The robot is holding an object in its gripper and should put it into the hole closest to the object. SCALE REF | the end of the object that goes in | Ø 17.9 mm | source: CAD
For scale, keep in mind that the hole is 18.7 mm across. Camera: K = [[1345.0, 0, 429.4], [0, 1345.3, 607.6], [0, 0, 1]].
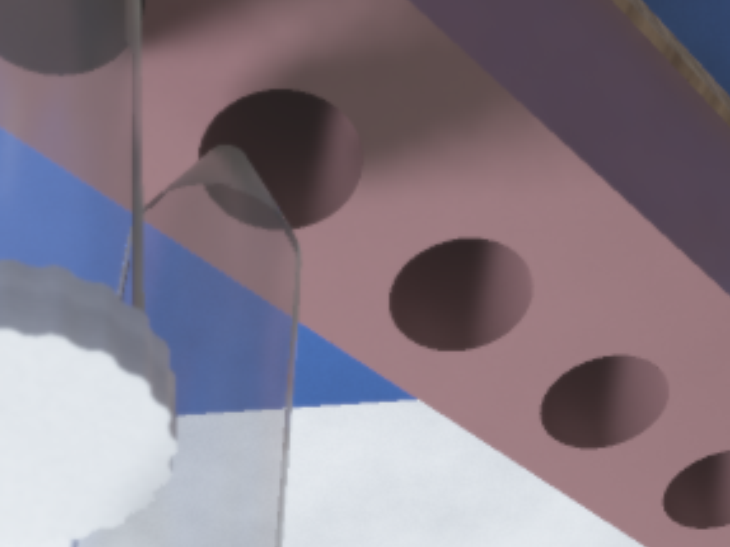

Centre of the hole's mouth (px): (281, 163)
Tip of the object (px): (227, 162)
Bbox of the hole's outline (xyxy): [197, 89, 362, 230]
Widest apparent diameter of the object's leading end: 41 px
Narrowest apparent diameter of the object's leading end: 34 px
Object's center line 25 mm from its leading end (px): (207, 316)
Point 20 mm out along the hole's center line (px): (294, 280)
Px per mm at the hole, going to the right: 8.8
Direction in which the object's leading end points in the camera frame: [-0.01, -0.81, 0.59]
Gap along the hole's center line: 3 mm
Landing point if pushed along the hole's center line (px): (226, 146)
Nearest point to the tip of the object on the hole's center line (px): (283, 178)

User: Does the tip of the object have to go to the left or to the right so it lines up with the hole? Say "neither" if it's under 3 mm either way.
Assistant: Right

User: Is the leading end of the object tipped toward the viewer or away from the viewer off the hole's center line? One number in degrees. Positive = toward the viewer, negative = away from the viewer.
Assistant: 0

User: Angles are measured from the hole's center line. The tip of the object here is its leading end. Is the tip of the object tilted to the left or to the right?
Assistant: The tip is tilted to the right.

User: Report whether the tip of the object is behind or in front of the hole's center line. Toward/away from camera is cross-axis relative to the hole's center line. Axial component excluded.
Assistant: In front

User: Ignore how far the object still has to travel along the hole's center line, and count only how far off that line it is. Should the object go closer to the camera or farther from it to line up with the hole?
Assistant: Farther
